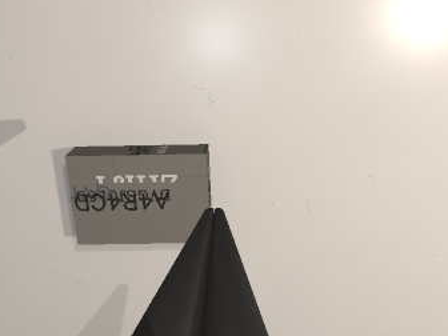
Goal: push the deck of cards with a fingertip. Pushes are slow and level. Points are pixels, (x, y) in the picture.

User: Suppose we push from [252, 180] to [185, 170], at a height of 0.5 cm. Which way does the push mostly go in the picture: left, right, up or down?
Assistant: left

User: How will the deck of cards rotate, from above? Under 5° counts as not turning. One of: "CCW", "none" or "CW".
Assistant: CCW
